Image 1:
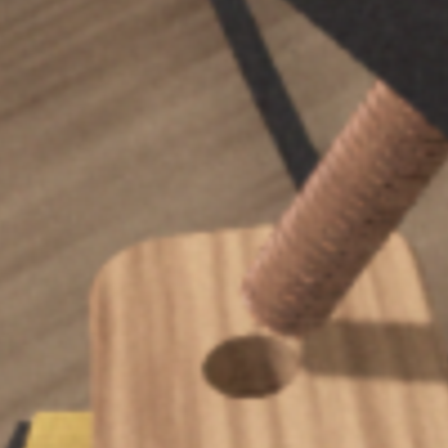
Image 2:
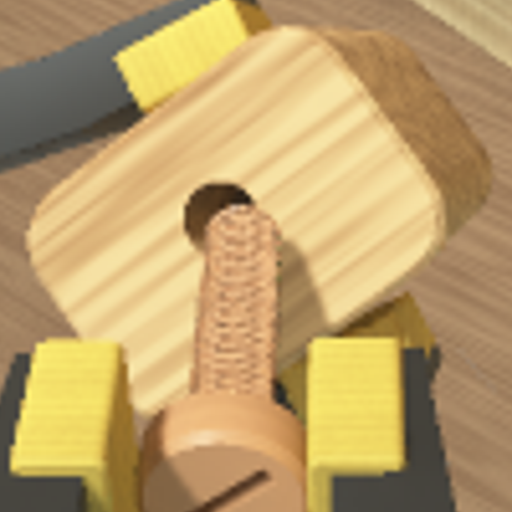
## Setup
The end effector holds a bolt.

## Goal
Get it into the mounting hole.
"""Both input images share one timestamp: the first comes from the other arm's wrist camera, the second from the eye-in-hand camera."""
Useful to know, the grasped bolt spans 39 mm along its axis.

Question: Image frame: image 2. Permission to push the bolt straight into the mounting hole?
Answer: No. Tilt the bolt's back end 8.7° left and 29.0° up in the image, pivoting on its tip. Move the bolt 3.5 mm left and 1.1 mm up in the image. Then push it straight in.
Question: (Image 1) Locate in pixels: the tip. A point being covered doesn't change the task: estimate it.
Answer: x=280, y=303
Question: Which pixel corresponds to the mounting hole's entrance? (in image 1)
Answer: x=250, y=366
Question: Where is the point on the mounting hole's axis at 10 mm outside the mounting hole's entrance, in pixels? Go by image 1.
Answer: x=241, y=271
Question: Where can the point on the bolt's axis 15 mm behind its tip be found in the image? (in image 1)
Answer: x=366, y=183
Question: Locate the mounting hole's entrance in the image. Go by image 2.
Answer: x=220, y=219
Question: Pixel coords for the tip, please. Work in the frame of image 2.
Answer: x=244, y=235
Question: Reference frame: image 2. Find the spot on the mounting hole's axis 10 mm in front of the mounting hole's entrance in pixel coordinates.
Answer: x=197, y=229
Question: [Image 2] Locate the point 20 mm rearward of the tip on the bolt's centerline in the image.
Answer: x=234, y=360
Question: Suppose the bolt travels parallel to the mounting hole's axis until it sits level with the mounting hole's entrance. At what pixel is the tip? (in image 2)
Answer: x=253, y=231
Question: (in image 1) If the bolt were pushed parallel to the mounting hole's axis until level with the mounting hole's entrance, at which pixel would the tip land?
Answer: x=283, y=345
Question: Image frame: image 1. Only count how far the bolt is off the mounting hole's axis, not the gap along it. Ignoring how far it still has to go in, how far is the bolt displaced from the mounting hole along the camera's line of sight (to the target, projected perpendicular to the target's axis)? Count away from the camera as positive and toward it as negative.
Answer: +2.3 mm
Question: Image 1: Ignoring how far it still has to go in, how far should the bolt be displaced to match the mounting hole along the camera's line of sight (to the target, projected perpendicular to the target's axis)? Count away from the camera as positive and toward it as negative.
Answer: -2.3 mm
